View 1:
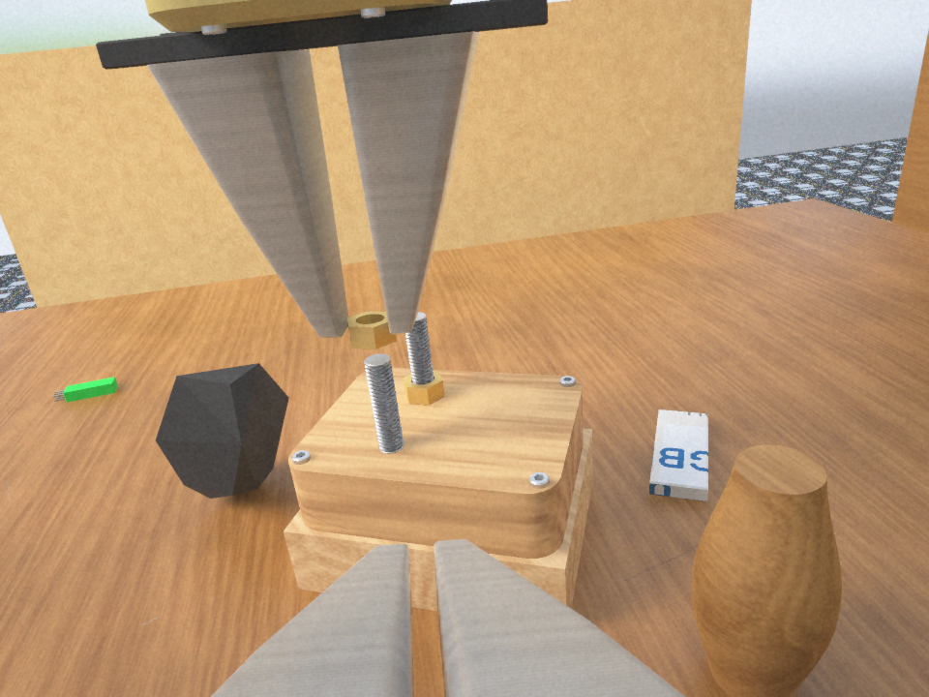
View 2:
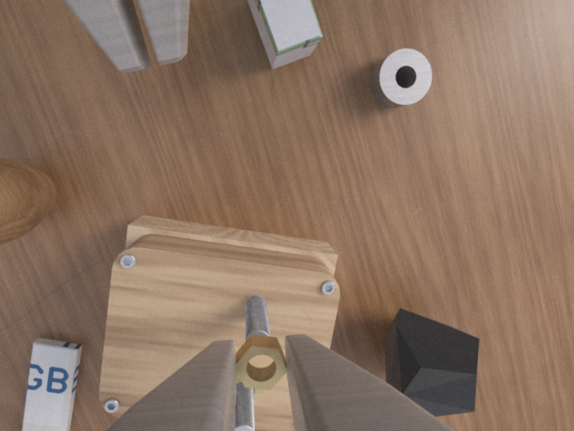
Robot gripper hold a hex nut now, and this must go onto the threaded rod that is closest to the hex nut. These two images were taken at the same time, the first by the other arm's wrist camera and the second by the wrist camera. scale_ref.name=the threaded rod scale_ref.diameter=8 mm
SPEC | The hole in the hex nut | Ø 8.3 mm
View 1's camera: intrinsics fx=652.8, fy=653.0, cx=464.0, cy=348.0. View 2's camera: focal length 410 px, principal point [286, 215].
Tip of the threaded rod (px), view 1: [377, 359]
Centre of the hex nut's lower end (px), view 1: [373, 340]
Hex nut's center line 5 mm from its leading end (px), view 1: [370, 324]
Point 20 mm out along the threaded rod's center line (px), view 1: [366, 295]
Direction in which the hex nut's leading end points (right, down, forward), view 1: [0.07, 0.92, 0.39]
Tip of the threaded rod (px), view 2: [258, 342]
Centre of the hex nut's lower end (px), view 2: [261, 355]
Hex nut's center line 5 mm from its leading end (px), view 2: [261, 364]
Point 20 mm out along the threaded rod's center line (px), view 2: [259, 379]
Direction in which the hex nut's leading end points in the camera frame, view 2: [-0.08, -0.21, 0.97]
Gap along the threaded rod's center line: 5.3 mm
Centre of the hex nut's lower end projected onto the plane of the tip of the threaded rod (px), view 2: [260, 346]
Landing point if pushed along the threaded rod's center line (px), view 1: [375, 357]

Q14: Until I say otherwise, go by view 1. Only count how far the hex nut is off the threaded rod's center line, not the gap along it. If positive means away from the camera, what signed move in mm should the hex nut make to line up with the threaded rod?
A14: -1.4 mm

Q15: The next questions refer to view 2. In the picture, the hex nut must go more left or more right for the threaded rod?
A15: More left

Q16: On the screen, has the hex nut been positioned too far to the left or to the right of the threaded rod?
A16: It has been positioned too far to the right.

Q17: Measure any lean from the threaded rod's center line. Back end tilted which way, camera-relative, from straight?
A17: Away from the camera.

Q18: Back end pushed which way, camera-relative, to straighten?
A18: Toward the camera.
